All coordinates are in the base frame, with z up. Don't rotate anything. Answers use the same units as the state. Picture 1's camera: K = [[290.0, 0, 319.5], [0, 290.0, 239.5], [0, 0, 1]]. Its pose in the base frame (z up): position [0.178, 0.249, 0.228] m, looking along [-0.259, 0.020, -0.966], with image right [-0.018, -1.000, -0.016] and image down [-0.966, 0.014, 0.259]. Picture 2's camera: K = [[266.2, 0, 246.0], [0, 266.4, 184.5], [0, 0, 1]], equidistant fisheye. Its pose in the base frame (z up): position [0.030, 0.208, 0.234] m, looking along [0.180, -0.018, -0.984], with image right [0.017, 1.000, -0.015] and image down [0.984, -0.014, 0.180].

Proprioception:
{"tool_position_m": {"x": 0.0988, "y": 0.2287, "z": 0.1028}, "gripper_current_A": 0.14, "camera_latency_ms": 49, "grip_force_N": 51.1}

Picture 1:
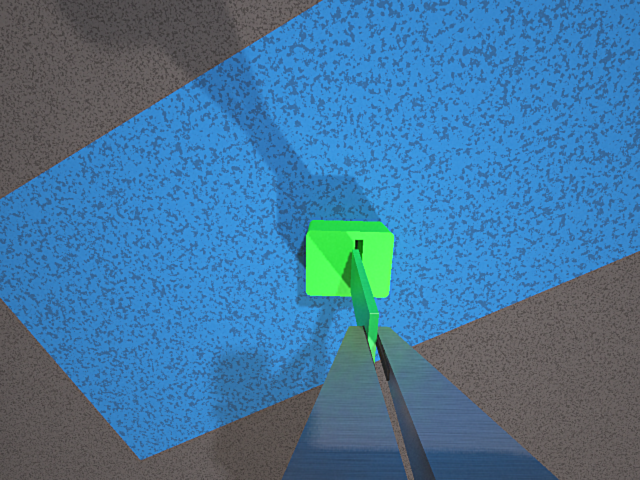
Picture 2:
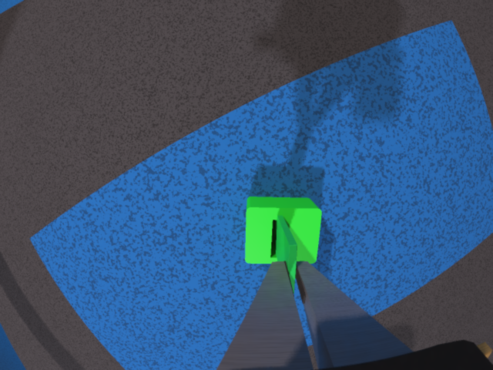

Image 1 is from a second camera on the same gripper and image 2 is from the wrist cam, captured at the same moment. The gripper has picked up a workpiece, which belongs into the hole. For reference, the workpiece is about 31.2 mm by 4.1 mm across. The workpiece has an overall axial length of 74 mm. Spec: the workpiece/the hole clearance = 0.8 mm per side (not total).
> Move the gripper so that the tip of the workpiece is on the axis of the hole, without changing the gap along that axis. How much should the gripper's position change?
{"x": 0.0048, "y": -0.0029, "z": 0.0000}
